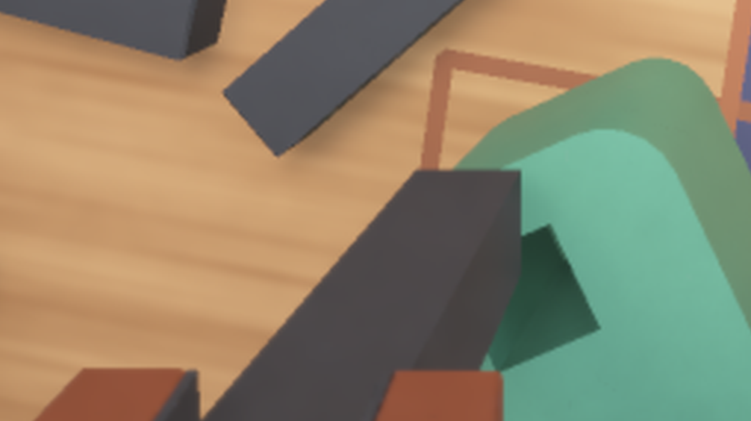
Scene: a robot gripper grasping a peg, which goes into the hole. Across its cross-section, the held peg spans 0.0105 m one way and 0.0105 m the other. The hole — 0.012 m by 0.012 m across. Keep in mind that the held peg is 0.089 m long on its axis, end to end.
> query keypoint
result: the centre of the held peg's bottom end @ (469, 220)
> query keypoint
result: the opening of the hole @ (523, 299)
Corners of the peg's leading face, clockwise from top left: (421, 172), (517, 173), (516, 268), (421, 267)
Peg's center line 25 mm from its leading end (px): (422, 296)
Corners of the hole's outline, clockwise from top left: (446, 269), (550, 223), (601, 329), (497, 373)
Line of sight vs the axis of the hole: 24°
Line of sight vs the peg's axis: 17°
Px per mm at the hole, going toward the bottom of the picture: 9.6
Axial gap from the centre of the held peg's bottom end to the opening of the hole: 2.7 mm
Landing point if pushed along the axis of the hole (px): (475, 212)
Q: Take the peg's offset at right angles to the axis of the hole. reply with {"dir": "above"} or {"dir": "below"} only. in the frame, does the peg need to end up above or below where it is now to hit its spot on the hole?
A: {"dir": "below"}
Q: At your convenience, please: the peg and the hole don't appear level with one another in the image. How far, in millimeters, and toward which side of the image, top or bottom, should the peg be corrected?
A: Toward the bottom, 8.8 mm
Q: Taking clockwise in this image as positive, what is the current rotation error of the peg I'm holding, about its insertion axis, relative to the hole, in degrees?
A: +26°
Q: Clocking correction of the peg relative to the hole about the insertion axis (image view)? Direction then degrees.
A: CCW 26 deg
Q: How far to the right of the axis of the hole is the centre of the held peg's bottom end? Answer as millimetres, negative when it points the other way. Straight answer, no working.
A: -4.9
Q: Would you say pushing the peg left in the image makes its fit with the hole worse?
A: Yes
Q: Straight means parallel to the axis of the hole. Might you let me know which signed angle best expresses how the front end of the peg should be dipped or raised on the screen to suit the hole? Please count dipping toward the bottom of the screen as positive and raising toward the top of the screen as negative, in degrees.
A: -3°
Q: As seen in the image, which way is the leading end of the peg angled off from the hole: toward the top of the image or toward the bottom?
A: bottom
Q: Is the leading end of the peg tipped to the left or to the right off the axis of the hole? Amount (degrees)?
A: 6° left
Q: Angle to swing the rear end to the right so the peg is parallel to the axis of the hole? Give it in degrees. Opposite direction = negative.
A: -6
